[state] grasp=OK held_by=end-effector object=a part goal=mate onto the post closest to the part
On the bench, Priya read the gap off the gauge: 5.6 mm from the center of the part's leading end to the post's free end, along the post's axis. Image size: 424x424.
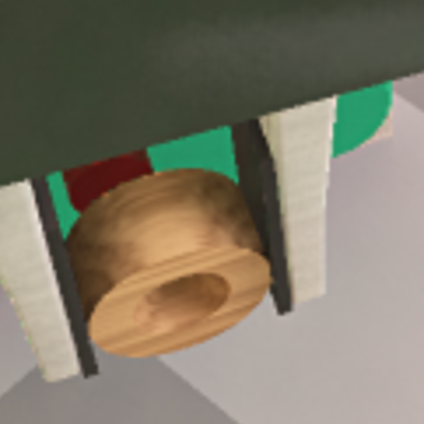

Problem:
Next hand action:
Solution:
Tilt the part's tail end 6° nearer to the camera, pivoting on its leading end. Shift the part 3.1 mm to the left and 0.8 mm nearer to the camera. Then push it straight on.

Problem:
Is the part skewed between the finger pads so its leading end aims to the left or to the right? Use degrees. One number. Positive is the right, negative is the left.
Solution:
-1
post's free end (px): [112, 187]
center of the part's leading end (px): [154, 222]
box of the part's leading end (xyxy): [64, 166, 242, 276]
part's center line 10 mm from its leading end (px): [181, 302]
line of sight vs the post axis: 51°
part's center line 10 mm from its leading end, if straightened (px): [178, 297]
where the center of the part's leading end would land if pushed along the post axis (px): [142, 183]
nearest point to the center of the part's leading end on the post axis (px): [124, 228]
